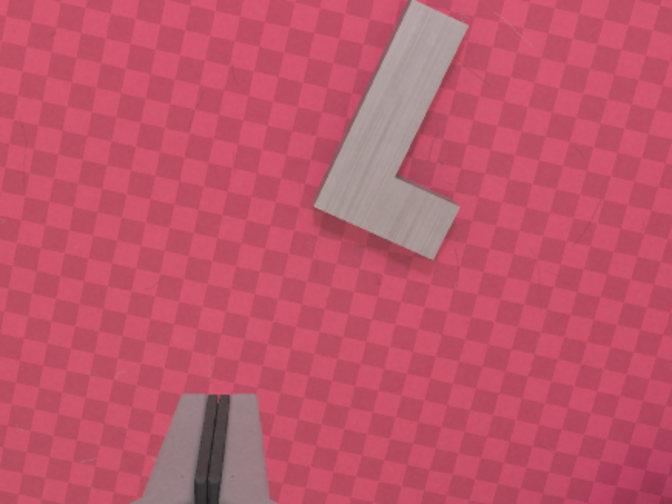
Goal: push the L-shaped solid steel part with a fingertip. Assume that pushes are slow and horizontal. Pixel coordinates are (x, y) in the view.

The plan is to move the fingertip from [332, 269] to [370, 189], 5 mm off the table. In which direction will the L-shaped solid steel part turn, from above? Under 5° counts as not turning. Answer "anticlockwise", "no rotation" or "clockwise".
no rotation
